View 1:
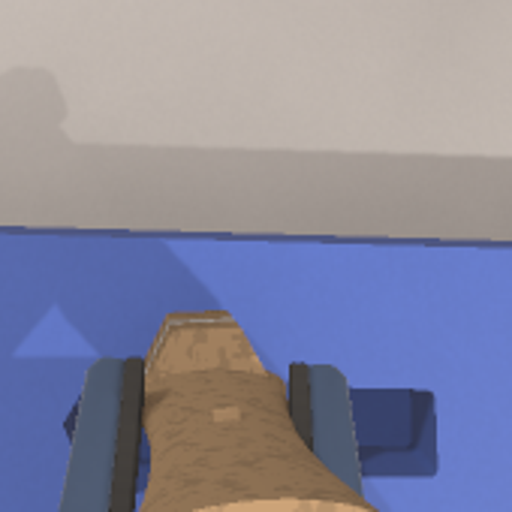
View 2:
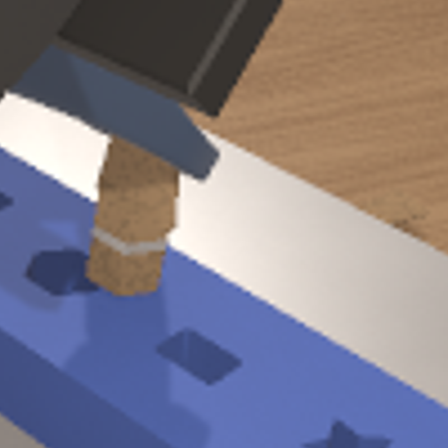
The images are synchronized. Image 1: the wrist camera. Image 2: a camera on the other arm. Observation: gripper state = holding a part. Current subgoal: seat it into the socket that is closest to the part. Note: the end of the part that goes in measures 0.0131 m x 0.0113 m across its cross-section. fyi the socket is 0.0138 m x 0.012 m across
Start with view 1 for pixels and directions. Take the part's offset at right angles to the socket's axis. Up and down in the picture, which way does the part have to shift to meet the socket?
Down
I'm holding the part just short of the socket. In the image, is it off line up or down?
up
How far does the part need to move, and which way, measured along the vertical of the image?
5.5 mm toward the bottom
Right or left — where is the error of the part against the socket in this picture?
Right
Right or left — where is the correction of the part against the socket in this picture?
Left
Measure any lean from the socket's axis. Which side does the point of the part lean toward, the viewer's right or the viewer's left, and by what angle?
The viewer's left, 2°
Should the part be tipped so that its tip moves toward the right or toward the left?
Its tip should move toward the right.
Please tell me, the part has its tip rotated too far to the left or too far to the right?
Too far to the left.
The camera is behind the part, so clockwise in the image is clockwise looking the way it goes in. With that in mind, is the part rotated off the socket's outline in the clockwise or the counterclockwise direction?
It's rotated off in the counterclockwise direction.
